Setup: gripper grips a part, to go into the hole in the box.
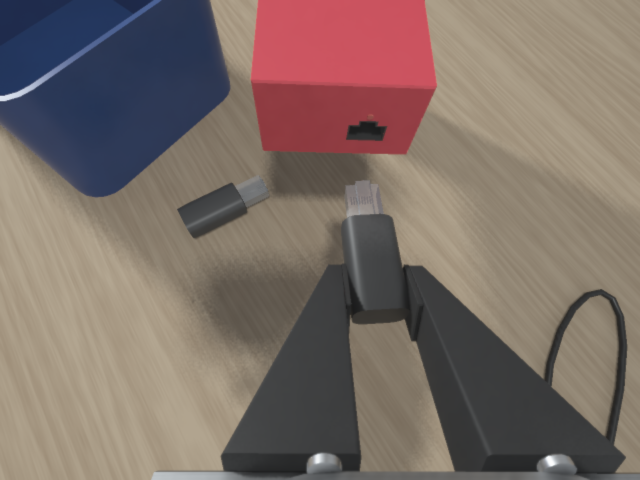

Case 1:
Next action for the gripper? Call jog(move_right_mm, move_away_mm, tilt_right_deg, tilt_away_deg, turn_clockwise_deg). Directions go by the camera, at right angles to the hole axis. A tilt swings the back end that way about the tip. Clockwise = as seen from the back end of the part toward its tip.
jog(2.7, -13.4, -5, 8, 2)
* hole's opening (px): (366, 133)
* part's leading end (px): (360, 190)
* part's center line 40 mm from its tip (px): (376, 293)
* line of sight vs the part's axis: 53°
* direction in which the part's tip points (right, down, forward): [-0.07, -0.86, 0.50]
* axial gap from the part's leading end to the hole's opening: 14.4 mm
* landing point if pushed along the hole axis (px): (359, 156)
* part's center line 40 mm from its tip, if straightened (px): (365, 299)
